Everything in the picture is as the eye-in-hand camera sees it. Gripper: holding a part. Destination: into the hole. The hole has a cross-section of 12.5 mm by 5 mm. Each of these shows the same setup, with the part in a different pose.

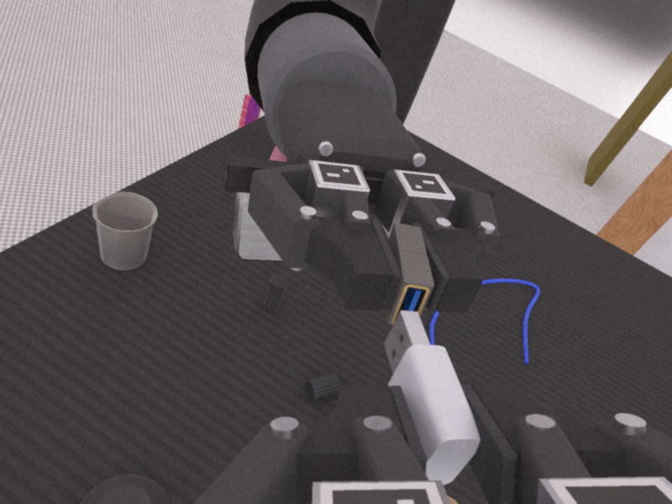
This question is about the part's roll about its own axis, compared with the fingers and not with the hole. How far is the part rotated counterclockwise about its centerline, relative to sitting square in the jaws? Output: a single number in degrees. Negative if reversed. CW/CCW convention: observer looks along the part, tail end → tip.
-15

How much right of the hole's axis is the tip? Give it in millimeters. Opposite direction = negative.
-3

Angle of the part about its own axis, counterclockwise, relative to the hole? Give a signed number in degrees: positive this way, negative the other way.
-3

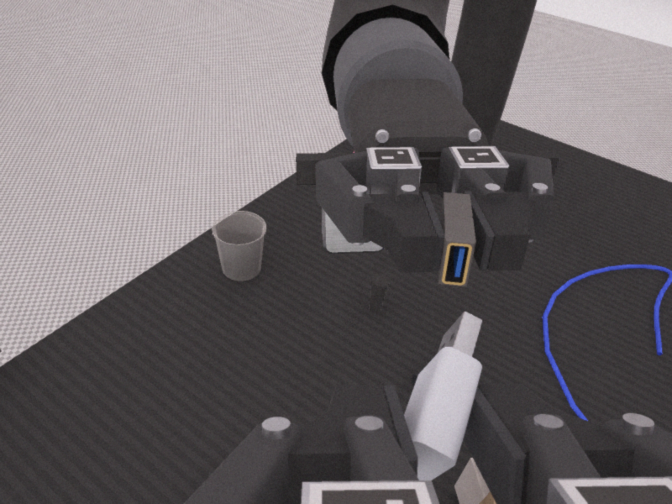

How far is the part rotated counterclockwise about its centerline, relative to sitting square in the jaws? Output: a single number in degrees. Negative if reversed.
-14

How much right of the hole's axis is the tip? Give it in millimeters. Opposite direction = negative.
0

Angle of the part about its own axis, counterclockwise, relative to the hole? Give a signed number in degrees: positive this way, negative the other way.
-18

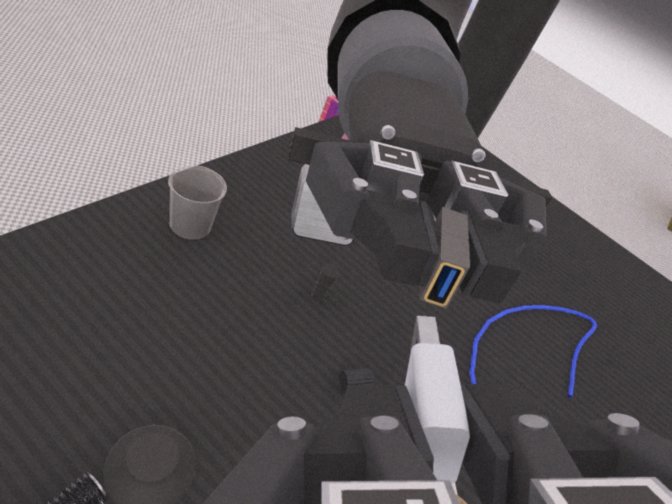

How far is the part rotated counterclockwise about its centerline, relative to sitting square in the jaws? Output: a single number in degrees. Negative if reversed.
-2

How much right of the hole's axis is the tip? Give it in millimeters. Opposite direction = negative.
-5

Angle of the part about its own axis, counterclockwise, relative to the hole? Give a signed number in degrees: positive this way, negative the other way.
+13
